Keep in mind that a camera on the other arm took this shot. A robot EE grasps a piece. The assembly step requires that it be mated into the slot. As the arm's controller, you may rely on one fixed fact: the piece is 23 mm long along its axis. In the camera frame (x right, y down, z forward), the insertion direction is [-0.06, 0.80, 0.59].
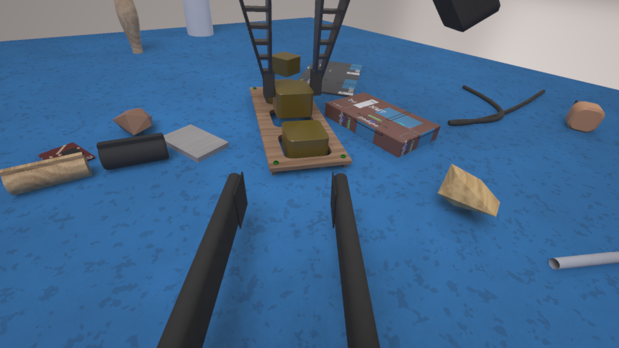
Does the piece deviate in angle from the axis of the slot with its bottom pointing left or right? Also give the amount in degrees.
0°
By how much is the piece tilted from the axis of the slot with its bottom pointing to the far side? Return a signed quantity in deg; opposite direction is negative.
0
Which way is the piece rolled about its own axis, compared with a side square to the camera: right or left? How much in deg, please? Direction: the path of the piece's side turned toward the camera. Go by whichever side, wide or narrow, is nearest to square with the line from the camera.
Right, 12°
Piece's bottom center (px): (291, 110)
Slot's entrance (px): (291, 117)
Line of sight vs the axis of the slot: 65°
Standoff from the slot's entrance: 7.3 mm
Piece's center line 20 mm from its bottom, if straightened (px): (292, 89)
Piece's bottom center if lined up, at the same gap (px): (291, 109)
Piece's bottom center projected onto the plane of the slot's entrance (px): (291, 117)
